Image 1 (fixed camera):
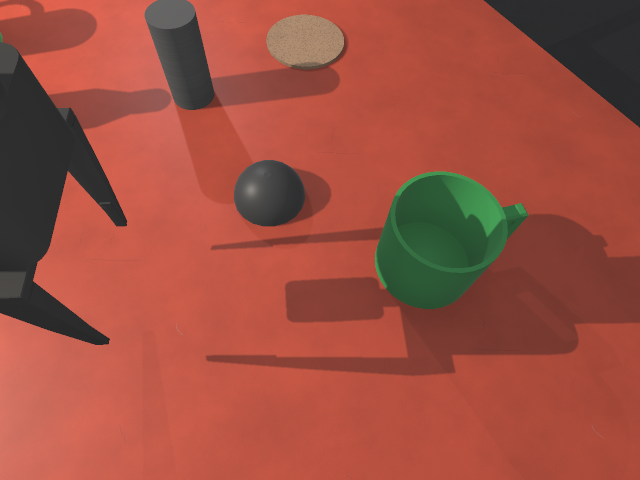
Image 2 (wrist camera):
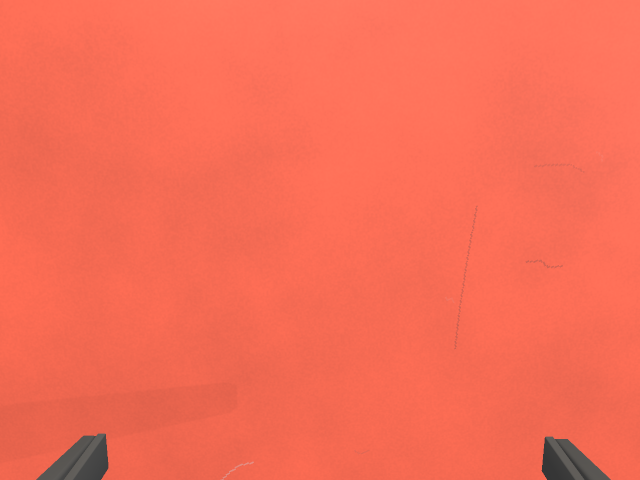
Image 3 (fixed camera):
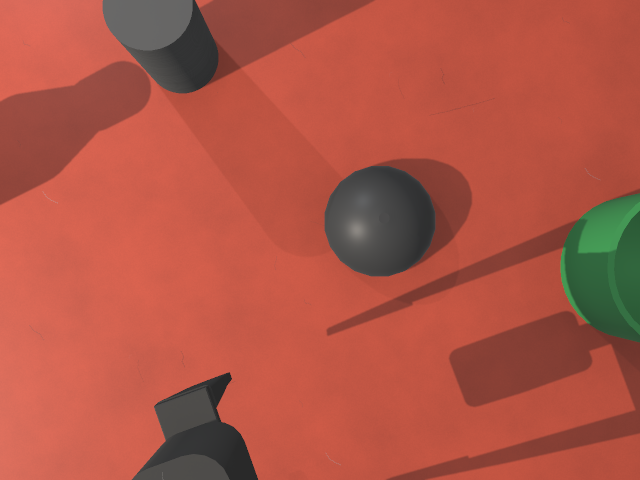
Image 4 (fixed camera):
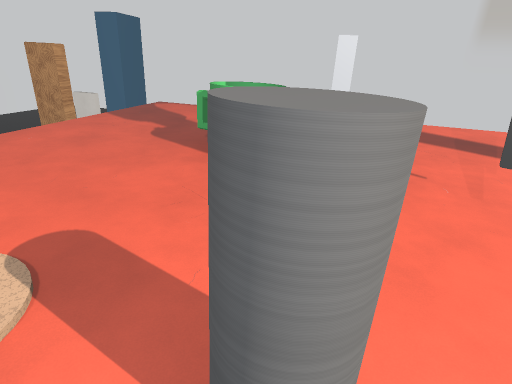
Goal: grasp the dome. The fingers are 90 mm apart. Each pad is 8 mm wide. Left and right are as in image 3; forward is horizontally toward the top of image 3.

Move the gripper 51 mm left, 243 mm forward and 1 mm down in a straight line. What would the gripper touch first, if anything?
The cylinder
